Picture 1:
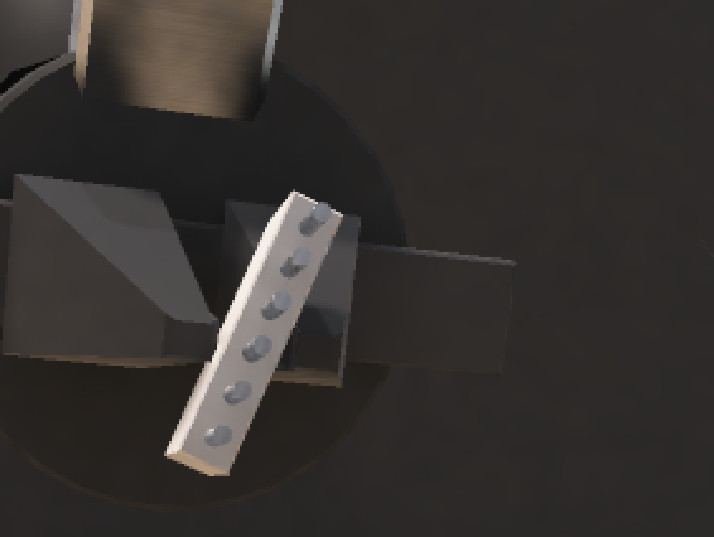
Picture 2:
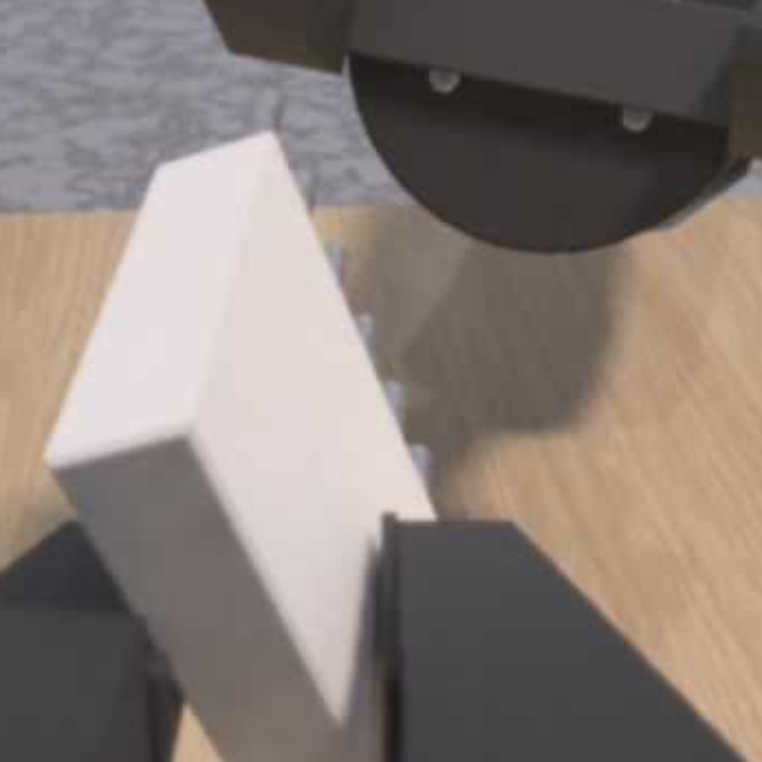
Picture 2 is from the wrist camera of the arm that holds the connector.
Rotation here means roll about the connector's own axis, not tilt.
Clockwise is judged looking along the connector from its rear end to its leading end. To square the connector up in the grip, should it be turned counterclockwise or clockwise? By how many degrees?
20 degrees clockwise
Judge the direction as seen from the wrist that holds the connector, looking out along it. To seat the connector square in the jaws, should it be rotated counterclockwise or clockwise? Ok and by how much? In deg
20 degrees clockwise
